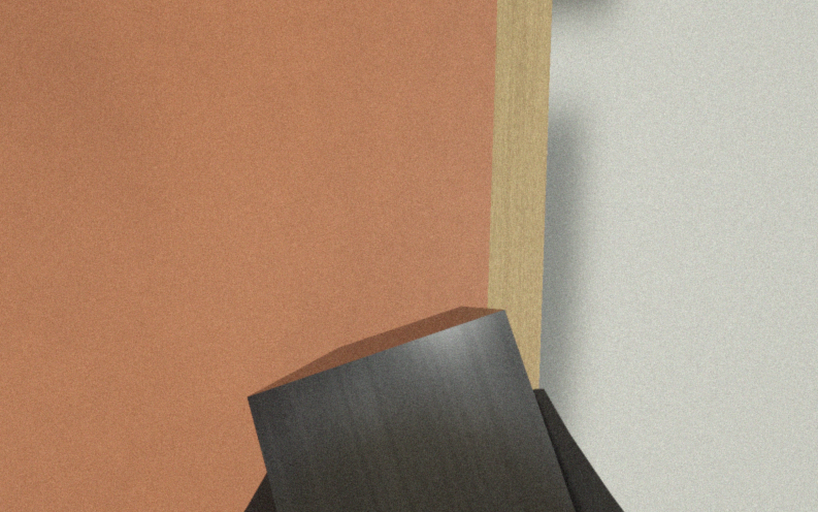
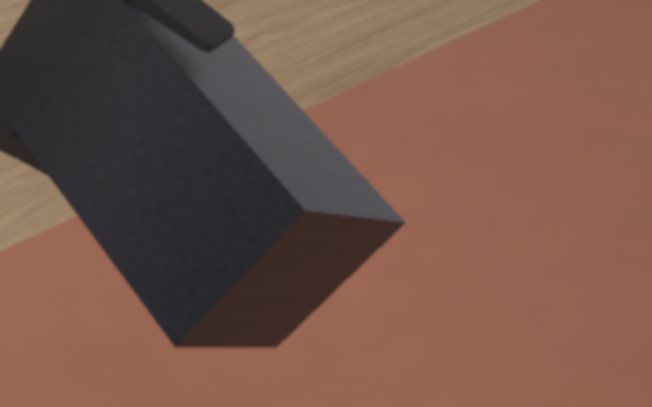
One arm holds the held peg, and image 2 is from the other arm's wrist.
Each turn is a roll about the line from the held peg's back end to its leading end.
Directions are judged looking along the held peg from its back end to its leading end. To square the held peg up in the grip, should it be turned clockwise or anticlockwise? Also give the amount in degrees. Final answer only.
clockwise, 16°
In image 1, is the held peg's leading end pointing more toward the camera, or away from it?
away
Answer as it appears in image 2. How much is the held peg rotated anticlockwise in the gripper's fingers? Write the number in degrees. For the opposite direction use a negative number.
-16
